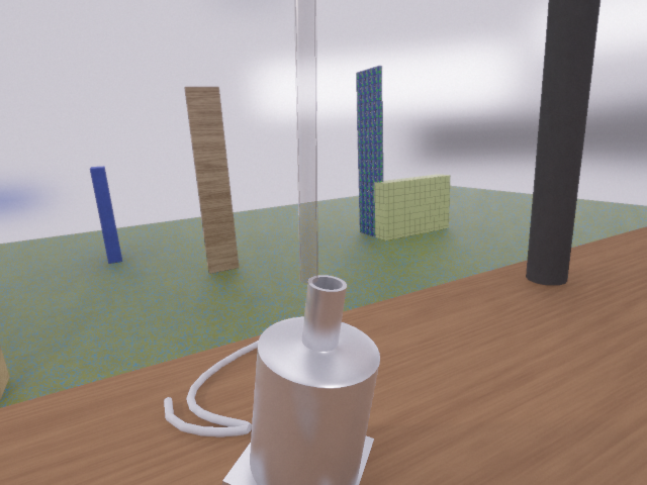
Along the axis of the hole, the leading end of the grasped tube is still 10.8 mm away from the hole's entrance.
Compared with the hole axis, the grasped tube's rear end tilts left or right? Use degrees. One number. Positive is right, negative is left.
-7
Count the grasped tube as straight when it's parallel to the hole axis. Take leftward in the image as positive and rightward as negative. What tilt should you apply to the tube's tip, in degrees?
7°
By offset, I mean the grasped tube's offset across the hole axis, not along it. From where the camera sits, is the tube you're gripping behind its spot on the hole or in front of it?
In front
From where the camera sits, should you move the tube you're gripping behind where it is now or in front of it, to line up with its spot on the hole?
Behind
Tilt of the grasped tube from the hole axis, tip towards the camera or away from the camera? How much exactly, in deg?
0 degrees
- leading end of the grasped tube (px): [308, 280]
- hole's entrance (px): [327, 283]
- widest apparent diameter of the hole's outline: 31 px
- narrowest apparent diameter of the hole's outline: 12 px
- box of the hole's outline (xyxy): [312, 276, 342, 289]
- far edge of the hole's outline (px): [327, 277]
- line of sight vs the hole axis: 66 degrees
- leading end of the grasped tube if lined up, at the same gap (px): [330, 261]
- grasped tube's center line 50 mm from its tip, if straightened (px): [323, 152]
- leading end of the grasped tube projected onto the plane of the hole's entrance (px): [306, 304]
